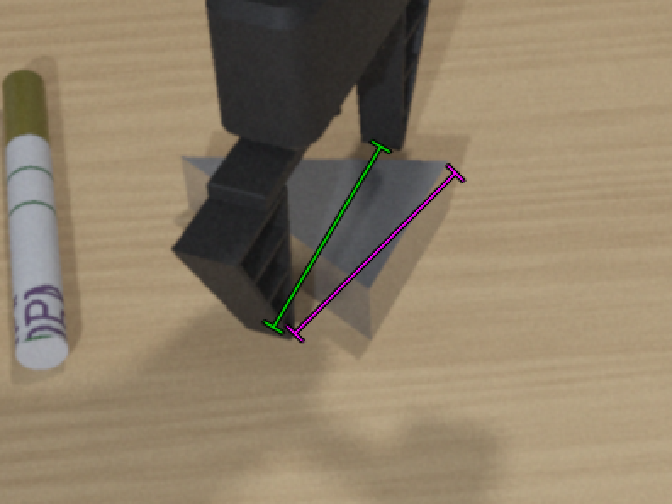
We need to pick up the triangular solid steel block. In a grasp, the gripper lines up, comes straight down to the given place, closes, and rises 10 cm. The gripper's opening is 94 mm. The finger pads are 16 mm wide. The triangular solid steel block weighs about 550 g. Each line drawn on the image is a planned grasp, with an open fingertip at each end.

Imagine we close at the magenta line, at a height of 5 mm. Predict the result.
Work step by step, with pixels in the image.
Open fingertips: [294, 333] and [455, 173]
Way in: clear.
The fingers overlap it by 19 mm from their tips.
Width at the pads: 63 mm
Once gripped, the pads press on it about 5° from head-on.
Weight: about 550 g
Center of mass: [333, 225], 18 mm horizontally from the middle of where it's gripped
The pads can hold that.
Answer: It's held firmly, and lifts cleanly.
